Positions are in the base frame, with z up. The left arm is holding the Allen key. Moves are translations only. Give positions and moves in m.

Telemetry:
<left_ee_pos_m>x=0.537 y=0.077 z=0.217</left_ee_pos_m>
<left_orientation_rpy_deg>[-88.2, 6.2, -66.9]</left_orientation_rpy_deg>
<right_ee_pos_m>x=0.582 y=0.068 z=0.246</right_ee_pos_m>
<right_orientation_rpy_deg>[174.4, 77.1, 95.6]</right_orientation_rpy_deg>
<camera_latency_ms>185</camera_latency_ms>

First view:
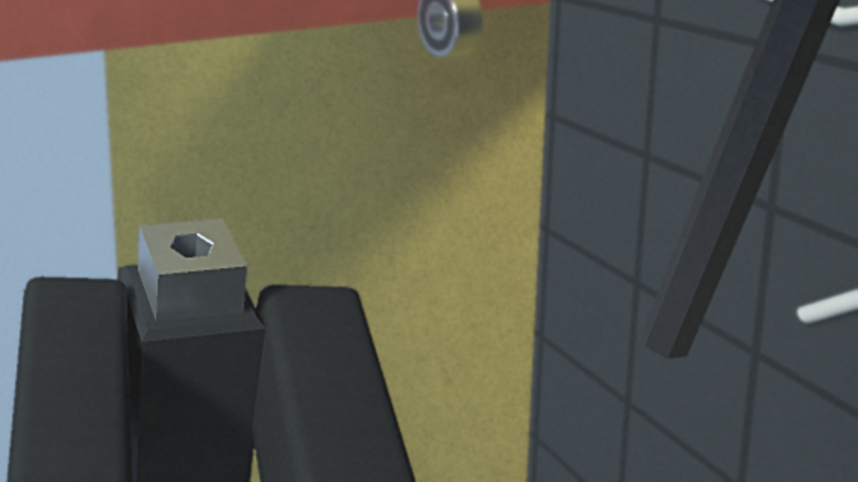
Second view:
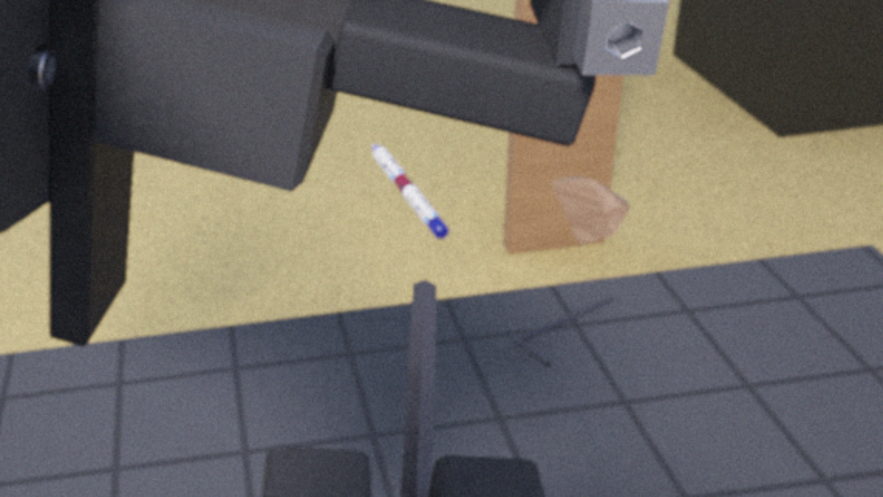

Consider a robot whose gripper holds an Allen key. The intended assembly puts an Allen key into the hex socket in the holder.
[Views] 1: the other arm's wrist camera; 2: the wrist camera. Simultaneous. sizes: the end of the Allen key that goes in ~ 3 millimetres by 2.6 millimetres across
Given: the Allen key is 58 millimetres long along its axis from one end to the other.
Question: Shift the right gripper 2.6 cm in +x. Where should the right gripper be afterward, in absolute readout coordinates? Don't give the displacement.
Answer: x=0.608 y=0.068 z=0.246
